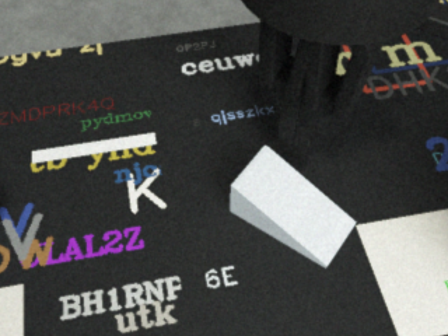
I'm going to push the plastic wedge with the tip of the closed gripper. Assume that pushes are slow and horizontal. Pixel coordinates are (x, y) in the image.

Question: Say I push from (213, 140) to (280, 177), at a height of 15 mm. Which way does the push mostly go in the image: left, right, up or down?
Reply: right

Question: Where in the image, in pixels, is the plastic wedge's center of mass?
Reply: (281, 202)

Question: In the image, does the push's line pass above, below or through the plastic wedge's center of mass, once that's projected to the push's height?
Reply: Above it

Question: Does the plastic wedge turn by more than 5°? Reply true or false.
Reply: true
